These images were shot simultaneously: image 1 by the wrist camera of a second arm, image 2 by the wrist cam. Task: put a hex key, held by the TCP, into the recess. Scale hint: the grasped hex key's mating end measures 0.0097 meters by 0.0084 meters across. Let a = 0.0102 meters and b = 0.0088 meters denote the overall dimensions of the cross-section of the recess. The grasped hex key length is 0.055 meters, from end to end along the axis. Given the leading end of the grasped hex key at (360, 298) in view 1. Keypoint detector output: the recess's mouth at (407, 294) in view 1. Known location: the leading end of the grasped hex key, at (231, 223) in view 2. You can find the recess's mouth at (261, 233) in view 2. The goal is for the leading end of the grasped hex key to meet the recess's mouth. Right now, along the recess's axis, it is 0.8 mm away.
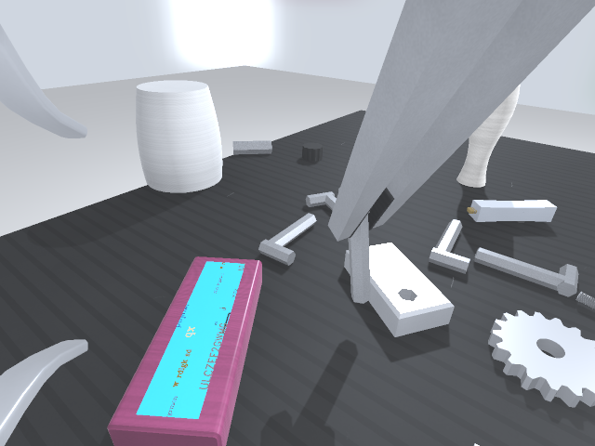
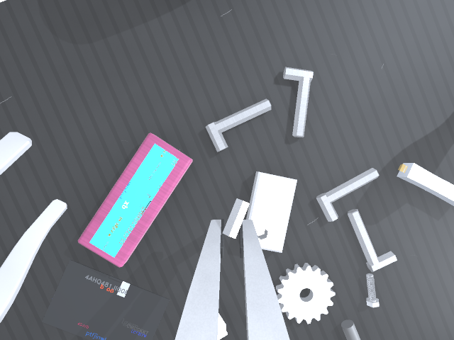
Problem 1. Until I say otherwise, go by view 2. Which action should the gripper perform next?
Tilt the hex key's tail end 4° right and 9° toward the bottom of the picture, pivoting on its tip. Twist it 11° counterclockwise, as seen from its tail end. Shift the hex key 23.7 mm right and 8.1 mm toward the bottom of the picture. Then slide it straight in.
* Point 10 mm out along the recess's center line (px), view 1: (411, 279)
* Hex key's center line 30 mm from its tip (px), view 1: (358, 245)
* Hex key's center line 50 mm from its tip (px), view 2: (232, 228)
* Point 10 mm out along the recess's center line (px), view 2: (264, 236)
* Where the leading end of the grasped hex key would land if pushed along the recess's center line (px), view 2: (231, 223)
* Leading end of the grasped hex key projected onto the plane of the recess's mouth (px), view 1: (360, 300)
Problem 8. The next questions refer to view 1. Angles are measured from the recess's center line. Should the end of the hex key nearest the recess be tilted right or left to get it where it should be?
left
